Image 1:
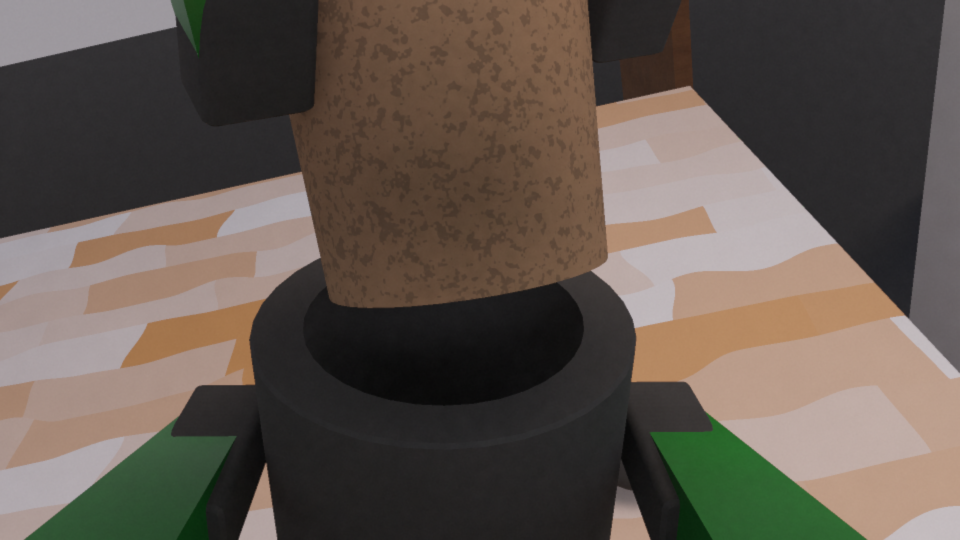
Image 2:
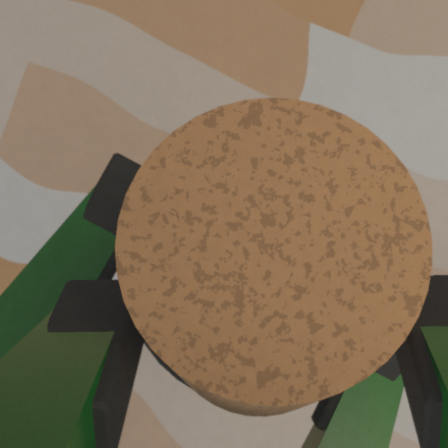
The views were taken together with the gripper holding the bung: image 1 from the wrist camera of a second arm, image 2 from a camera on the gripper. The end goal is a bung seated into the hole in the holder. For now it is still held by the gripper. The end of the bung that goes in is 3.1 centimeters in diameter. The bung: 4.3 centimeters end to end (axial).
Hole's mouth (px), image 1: [444, 317]
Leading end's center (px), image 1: [468, 274]
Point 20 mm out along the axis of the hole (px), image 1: [443, 152]
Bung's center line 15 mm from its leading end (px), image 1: [446, 131]
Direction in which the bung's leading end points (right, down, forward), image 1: [0.15, 0.98, 0.14]
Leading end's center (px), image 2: [261, 316]
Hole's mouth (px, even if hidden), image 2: [260, 274]
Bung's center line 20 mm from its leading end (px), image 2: [266, 288]
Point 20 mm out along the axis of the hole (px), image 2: [259, 299]
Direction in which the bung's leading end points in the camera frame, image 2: [-0.08, 0.34, 0.94]
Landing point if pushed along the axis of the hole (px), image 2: [261, 305]
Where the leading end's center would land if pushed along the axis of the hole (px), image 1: [467, 338]
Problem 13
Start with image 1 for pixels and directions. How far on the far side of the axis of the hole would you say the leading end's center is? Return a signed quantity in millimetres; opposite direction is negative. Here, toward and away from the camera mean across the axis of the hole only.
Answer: -4.3
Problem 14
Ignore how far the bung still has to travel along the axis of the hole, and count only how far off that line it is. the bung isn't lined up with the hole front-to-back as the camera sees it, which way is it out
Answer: forward, toward the camera
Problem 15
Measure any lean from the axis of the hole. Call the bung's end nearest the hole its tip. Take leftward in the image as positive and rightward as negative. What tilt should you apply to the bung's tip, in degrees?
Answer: 9°
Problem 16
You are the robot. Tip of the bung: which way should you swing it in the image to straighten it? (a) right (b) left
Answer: b
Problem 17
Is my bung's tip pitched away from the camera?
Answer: No.
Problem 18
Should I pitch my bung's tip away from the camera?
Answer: Yes.
